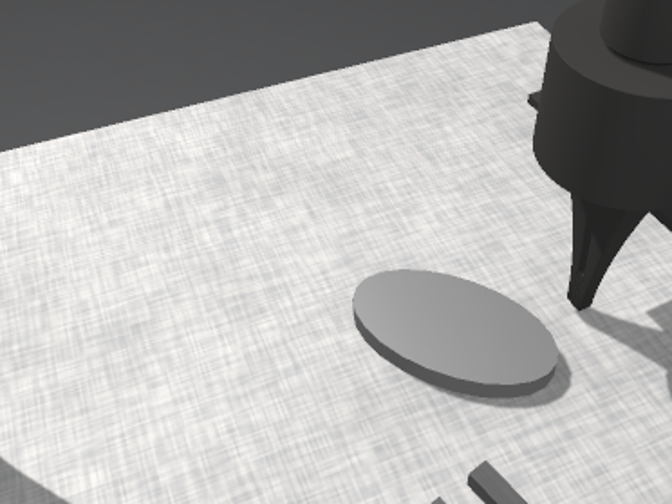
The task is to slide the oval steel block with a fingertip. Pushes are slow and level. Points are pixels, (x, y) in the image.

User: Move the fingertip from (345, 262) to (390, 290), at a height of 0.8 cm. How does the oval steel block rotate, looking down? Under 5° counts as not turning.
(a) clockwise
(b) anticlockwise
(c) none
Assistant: c
